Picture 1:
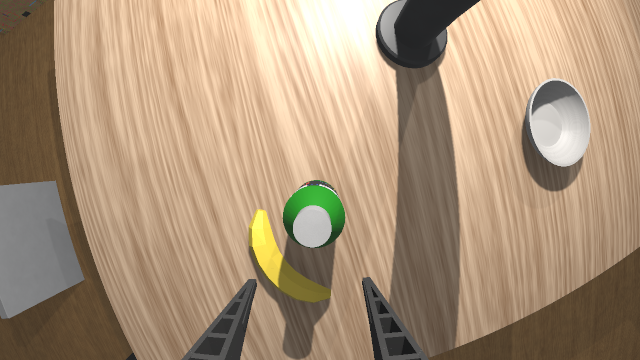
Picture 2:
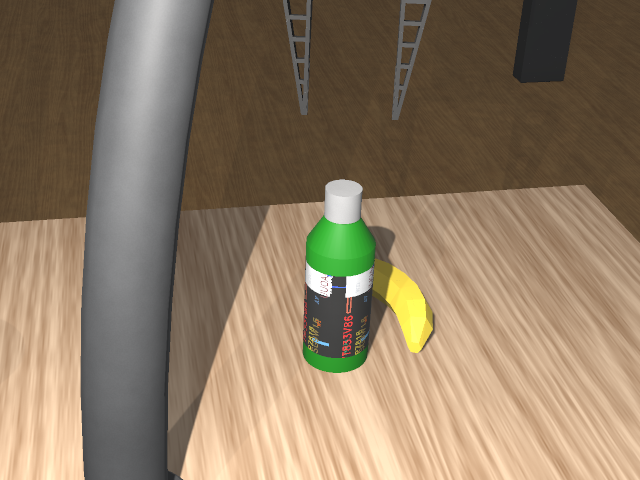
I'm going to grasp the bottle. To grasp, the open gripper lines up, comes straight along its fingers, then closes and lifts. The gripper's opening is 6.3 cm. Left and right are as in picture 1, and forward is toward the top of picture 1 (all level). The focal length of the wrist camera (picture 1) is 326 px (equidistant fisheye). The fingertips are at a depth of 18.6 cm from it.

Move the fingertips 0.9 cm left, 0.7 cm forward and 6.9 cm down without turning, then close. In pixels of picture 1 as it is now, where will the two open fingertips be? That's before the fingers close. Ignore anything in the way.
(262, 243) and (341, 242)

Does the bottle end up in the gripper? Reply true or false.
false

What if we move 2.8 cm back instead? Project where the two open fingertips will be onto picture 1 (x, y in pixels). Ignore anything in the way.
(259, 322) and (360, 322)

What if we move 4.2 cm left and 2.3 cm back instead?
(196, 310) and (293, 314)

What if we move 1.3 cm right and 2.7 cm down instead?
(283, 268) and (377, 266)

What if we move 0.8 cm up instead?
(254, 287) and (363, 285)

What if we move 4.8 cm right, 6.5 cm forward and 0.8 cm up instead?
(339, 174) and (449, 171)

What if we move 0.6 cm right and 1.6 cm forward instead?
(265, 257) and (373, 255)

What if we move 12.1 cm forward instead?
(254, 76) and (363, 73)

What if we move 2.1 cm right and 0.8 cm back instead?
(291, 294) and (396, 291)
